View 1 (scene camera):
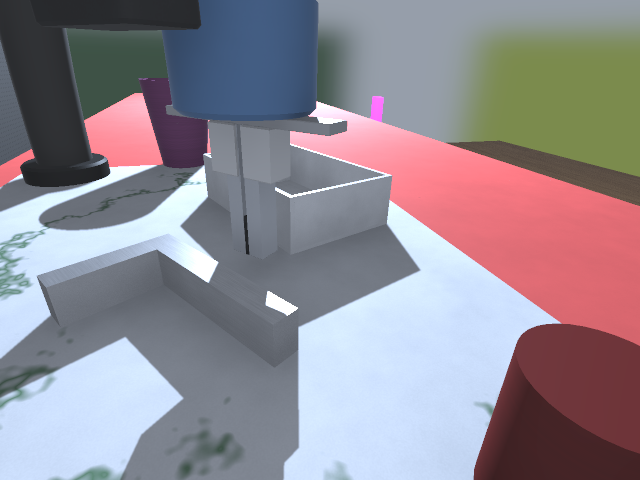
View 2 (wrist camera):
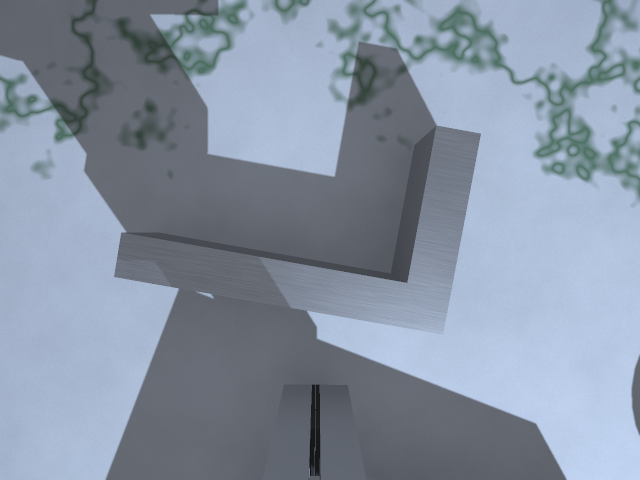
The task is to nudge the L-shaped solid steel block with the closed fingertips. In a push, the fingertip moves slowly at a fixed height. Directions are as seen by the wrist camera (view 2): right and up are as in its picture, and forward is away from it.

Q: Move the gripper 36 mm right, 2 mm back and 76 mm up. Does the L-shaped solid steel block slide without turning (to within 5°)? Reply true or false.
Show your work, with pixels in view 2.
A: The push goes from (315, 403) to (402, 221).
In view 2, it goes mostly up.
The center of mass is at (333, 256).
The push's line passes right of the center of mass.
Pushing up, right of the center of mass, turns it counterclockwise.
Answer: false

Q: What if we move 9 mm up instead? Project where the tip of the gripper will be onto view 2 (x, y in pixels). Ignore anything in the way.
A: (315, 382)
